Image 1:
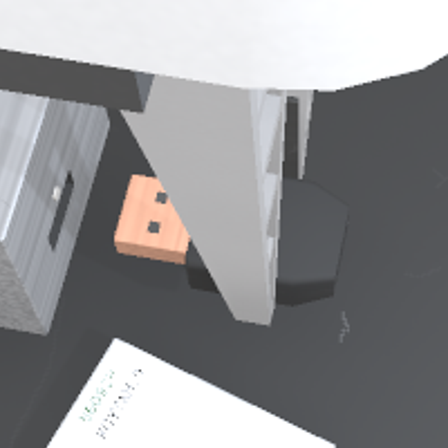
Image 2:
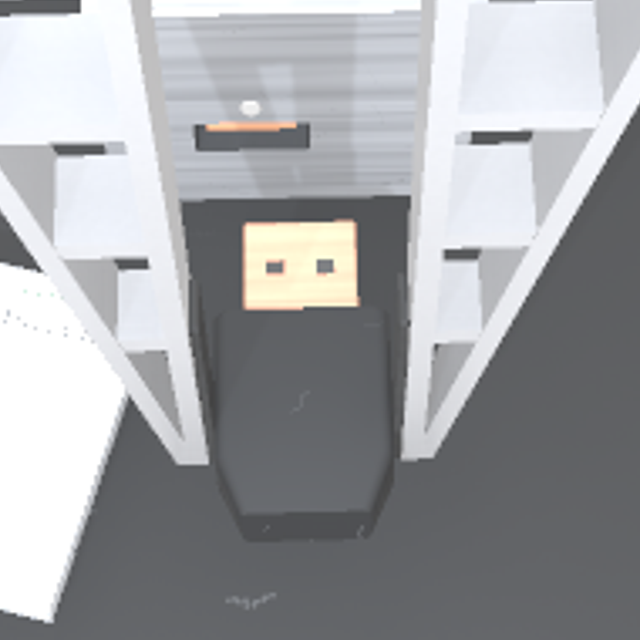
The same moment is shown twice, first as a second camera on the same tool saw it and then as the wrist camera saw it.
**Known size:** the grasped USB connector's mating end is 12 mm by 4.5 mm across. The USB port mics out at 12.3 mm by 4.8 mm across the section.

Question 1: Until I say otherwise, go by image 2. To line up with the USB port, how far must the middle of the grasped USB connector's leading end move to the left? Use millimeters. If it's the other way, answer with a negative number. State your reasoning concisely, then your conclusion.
Tip at (299, 232), USB port at (252, 136)
Gap along the axis ≈ 7.7 mm
Pushed straight in, it lands at (298, 172)
Its miss has a component of 45.4 px to the right
Scale that way ≈ 9.24 px/mm
Offset = 45.4 / 9.24 = 4.9 mm
Answer: 4.9
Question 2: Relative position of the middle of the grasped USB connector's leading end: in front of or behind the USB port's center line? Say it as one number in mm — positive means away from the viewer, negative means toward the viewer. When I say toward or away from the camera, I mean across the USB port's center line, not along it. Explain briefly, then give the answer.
Image 2: tip at (299, 232), USB port at (252, 136)
Image 1: tip at (124, 213), USB port at (61, 210)
Let g be the gap along the axis, d the offset away from image 2's camera, and s the offset to the right in image 2
s ≈ 4.9 mm
In image 2 it looks 10.1 mm out along the axis: 0.81 g + 0.59 d - 0.01 s = 10.1
In image 1 it looks -1.3 mm across the axis (down is positive): 0.46 d - 0.89 s = -1.3
Solving: g = 7.7 mm, d = 6.7 mm
Answer: 6.7
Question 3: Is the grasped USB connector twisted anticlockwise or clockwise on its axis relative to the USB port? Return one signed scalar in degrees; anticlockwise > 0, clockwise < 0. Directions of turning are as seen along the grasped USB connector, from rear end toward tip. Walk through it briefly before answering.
Across its tip, its midline runs from (244, 234) to (355, 231)
Matched to the USB port, that would run from (244, 233) to (355, 231)
So it's rolled about 1° anticlockwise
Answer: 1
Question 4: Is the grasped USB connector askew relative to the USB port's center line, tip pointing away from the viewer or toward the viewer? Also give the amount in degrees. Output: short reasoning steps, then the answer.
Tip at (299, 232)
30 mm back along its center line: (305, 483)
If it were straight, that would be at (305, 483)
The difference has a component of 0.0 px toward the viewer
At about 4.17 px/mm, that's 0.0 / 4.17 = 0.0 mm
Its rear end leans asin(0.0 / 30) = 0° that way
Answer: 0°
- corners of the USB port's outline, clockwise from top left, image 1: (69, 168), (74, 184), (53, 253), (47, 238)
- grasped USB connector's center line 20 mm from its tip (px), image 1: (248, 234)
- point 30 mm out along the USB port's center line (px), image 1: (255, 244)
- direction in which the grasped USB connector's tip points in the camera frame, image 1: [-0.98, -0.18, 0.09]
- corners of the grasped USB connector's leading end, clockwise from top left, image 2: (243, 222), (355, 219), (354, 242), (245, 245)
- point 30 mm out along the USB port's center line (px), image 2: (255, 386)
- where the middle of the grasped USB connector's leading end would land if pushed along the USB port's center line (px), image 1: (77, 204)
